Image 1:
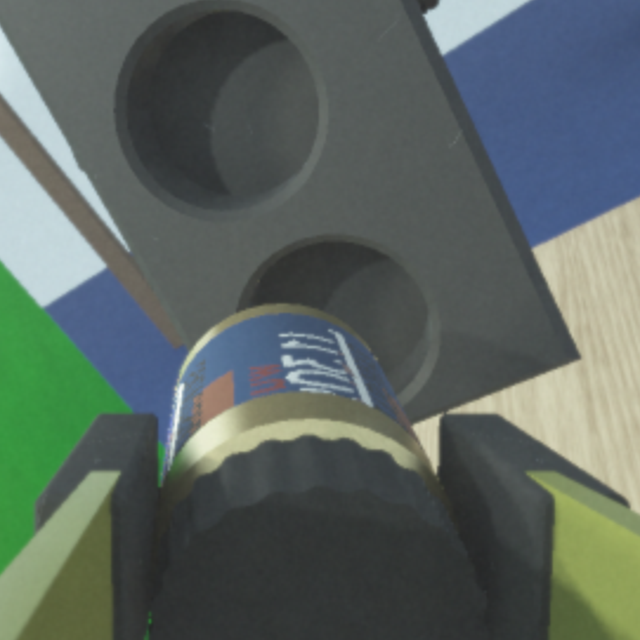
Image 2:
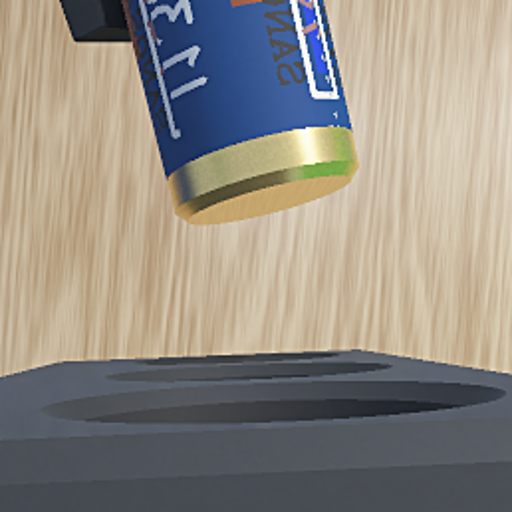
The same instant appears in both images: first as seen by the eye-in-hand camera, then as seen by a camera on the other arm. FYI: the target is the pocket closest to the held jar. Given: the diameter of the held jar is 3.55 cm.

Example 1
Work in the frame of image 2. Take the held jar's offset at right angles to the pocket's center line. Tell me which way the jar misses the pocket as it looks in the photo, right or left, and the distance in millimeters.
Right, 7.4 millimeters
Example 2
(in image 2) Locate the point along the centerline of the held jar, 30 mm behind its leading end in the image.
(230, 37)
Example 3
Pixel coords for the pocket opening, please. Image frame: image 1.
(335, 334)
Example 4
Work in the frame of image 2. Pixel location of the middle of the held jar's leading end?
(269, 201)
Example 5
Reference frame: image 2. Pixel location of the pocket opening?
(236, 358)
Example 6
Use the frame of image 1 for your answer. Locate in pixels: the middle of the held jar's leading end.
(279, 400)
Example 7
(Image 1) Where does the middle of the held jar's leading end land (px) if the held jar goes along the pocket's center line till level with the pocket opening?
(298, 341)
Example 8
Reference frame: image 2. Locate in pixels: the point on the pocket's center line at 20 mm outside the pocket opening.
(232, 253)
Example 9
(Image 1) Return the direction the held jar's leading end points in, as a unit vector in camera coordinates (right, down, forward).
[0.00, -0.30, 0.96]
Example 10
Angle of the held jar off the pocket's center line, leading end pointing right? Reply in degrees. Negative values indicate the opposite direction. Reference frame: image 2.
+11
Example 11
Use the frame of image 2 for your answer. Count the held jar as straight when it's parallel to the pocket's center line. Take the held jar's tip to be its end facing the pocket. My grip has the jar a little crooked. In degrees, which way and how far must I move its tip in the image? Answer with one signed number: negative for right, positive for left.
11°
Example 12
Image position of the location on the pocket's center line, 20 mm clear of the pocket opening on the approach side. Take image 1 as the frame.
(326, 372)
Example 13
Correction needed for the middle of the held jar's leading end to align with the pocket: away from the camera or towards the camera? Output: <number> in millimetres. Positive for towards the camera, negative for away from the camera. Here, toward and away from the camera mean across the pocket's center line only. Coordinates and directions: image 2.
-1.4
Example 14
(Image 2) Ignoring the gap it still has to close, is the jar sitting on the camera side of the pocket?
Yes
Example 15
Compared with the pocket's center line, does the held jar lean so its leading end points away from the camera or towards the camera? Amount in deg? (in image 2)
towards, 2°
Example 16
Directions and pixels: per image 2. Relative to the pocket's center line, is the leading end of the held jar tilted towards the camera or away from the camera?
towards
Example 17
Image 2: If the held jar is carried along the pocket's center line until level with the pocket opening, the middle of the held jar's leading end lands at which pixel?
(274, 357)
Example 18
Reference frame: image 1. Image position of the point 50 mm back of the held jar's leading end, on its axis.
(305, 560)
